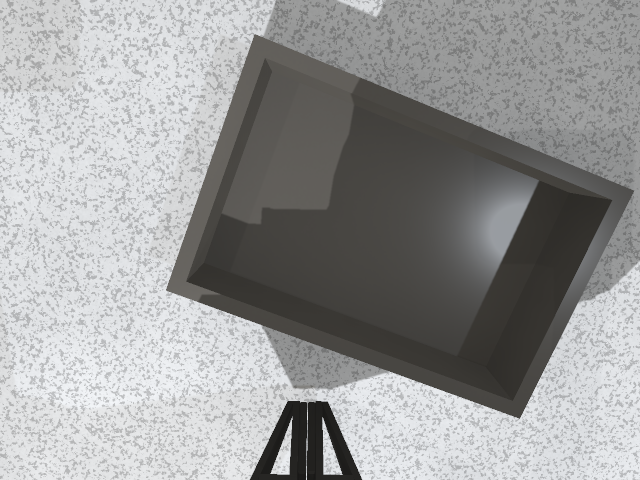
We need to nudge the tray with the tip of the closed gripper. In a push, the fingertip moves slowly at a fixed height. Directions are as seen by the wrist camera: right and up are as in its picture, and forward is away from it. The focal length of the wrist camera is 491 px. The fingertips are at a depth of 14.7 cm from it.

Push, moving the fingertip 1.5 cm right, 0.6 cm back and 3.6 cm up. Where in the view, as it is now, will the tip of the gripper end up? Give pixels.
(360, 287)

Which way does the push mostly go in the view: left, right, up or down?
up

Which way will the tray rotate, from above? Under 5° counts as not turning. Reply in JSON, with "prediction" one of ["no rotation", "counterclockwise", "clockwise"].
{"prediction": "no rotation"}
